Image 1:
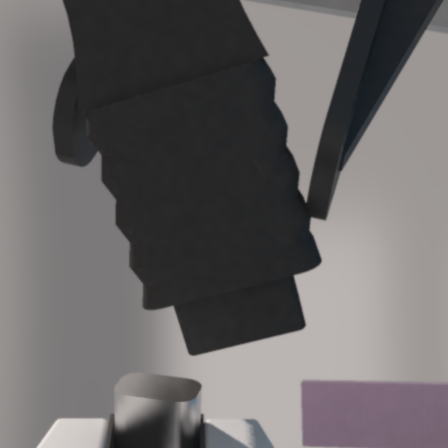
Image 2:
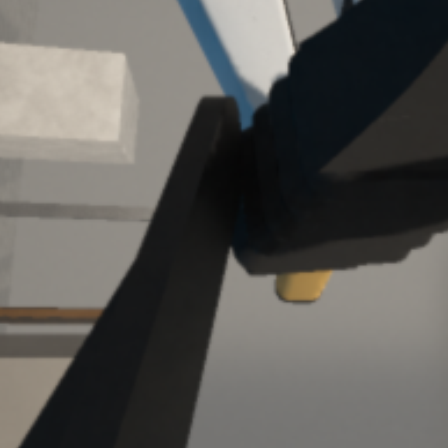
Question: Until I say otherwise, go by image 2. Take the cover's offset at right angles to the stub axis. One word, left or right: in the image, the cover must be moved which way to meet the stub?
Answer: right

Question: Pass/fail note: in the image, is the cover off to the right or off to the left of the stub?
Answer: Off to the left

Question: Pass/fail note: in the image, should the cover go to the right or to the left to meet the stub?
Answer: To the right

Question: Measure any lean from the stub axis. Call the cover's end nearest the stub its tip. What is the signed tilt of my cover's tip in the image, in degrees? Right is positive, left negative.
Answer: -14°

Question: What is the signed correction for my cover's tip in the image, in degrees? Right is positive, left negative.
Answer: 14°

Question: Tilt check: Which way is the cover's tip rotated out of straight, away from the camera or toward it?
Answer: The tip is rotated 11° toward the camera.

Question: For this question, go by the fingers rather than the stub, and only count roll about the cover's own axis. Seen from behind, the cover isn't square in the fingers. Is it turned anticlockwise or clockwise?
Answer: anticlockwise

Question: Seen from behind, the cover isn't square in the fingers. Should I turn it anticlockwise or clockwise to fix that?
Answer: clockwise

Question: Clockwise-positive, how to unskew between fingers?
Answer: +13°

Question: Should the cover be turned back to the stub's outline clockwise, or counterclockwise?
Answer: clockwise

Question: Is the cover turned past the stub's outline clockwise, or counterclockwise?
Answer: counterclockwise

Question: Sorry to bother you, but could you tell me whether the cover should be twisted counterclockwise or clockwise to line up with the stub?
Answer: Clockwise

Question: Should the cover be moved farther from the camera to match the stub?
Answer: Yes

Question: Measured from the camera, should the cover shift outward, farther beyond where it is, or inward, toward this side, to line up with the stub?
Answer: Outward
